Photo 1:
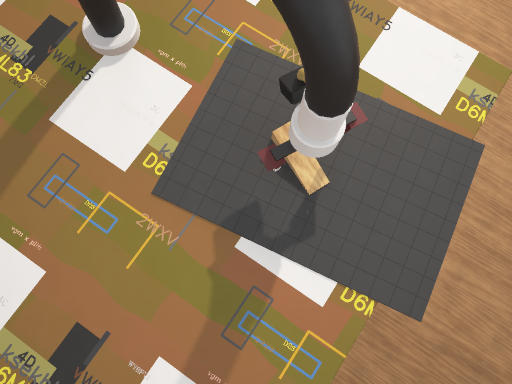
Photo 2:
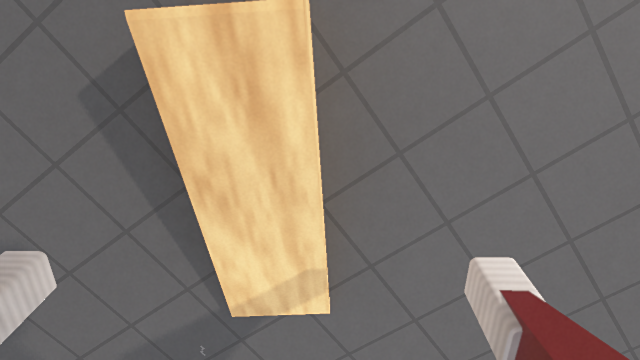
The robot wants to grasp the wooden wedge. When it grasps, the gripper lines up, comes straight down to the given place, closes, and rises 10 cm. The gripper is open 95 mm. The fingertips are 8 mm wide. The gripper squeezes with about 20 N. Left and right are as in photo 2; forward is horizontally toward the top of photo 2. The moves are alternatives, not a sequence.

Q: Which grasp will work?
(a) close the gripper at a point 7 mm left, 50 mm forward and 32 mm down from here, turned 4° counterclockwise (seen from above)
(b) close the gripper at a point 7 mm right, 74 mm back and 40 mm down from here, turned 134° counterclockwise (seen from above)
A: (a)

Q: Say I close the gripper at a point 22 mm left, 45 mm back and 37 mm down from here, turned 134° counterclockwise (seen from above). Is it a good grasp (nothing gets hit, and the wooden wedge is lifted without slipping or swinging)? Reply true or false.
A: false

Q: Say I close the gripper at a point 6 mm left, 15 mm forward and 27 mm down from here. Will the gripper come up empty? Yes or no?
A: No
